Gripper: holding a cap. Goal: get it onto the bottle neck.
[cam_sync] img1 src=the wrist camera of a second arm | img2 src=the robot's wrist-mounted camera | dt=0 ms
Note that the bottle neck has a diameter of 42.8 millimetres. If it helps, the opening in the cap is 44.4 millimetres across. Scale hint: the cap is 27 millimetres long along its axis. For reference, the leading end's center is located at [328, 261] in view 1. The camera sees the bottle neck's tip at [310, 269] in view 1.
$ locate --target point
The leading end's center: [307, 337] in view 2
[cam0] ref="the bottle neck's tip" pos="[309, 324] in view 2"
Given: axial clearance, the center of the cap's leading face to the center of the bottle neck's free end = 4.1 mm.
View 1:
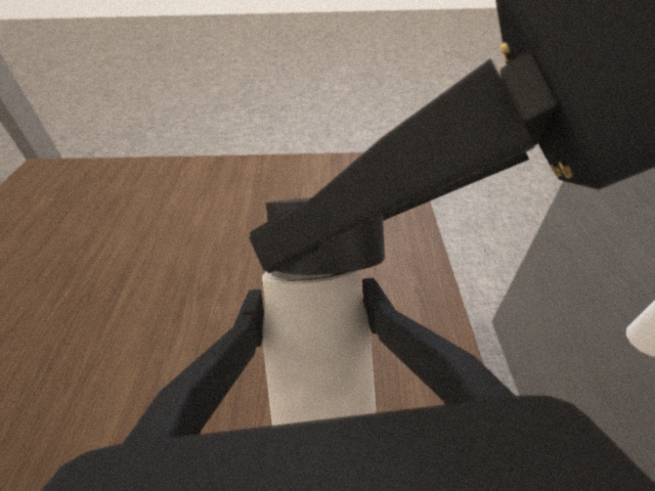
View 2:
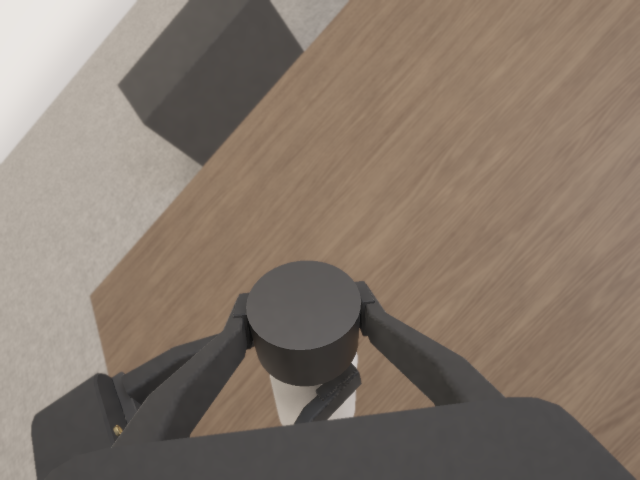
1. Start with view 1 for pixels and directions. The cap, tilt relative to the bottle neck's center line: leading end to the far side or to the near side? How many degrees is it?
0 deg

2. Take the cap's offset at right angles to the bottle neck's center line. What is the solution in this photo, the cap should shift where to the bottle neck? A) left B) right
A

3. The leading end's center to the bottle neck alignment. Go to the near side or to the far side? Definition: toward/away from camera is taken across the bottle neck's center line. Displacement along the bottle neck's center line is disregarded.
far side
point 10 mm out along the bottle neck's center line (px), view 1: [308, 247]
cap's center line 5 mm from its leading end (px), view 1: [327, 249]
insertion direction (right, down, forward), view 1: [0.09, 0.99, 0.14]
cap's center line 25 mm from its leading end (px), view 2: [303, 302]
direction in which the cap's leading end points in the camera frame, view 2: [0.03, 0.77, 0.63]
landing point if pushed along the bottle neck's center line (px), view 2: [307, 342]
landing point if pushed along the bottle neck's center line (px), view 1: [329, 270]

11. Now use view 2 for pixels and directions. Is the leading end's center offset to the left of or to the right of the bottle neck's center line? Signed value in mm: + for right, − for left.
-1.9
